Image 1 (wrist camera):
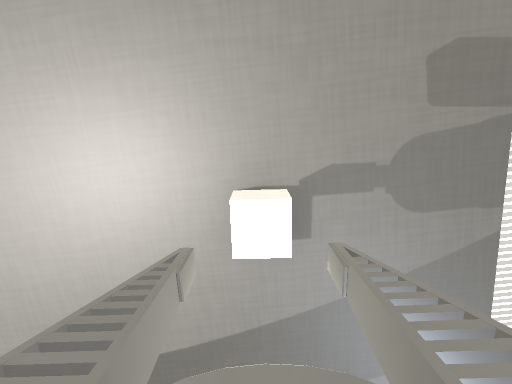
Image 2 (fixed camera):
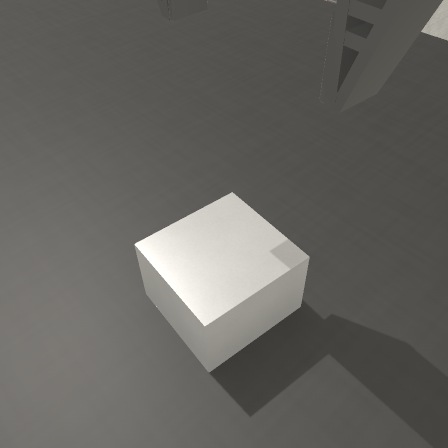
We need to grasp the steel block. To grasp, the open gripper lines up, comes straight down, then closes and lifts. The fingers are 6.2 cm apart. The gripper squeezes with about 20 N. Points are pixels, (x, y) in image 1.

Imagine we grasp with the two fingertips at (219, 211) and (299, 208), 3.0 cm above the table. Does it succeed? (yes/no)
yes
